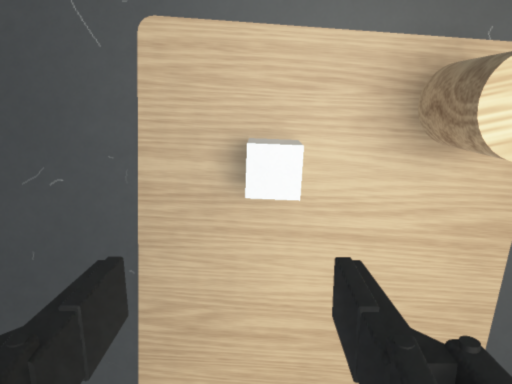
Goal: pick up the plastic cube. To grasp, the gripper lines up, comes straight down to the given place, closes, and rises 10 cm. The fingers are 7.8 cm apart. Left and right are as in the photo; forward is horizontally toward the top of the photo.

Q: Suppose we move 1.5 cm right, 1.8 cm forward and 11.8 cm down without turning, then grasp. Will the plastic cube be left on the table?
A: No

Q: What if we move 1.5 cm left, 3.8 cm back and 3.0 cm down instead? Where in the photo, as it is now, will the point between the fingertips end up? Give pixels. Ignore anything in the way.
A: (203, 328)

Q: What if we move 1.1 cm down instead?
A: (231, 272)
